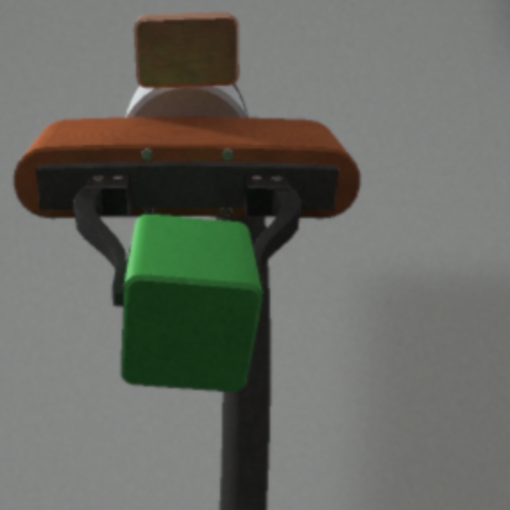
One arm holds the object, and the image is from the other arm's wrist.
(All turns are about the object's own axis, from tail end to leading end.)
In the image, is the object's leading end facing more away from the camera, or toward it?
toward
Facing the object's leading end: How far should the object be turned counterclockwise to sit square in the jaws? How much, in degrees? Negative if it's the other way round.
5.4
